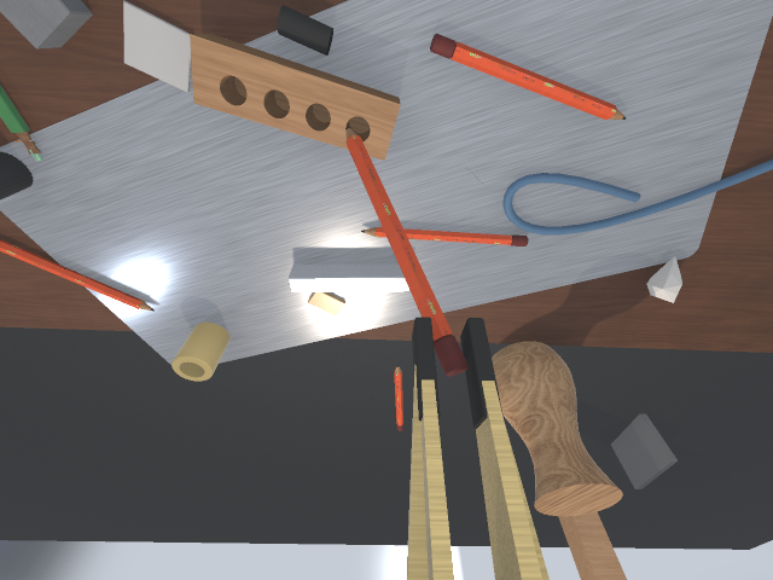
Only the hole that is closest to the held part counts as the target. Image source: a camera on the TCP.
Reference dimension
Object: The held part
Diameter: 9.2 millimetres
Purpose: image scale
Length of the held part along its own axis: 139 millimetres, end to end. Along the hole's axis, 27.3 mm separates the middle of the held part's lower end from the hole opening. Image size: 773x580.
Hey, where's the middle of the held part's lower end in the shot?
(346, 126)

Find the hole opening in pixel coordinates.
(357, 130)

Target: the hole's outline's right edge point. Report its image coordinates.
(370, 130)

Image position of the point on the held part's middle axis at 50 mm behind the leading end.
(378, 195)

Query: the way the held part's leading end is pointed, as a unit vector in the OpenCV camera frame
[-0.35, -0.85, 0.39]

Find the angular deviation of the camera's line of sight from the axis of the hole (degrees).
13.0°

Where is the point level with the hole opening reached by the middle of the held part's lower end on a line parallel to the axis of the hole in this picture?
(351, 116)

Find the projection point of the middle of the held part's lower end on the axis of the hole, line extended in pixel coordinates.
(354, 141)

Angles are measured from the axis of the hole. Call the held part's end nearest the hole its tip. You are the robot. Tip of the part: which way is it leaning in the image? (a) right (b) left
b

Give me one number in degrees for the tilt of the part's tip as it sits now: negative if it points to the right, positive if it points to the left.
+20.1°

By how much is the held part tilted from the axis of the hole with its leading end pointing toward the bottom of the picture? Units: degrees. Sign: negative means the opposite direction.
-25.4

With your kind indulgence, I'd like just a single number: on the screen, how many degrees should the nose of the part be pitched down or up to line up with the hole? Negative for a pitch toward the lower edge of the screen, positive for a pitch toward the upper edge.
-25.4°

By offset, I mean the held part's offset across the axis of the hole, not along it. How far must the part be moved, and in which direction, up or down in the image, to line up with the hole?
8 mm down

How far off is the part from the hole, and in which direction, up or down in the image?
8 mm up

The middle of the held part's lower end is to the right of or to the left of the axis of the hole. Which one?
Left
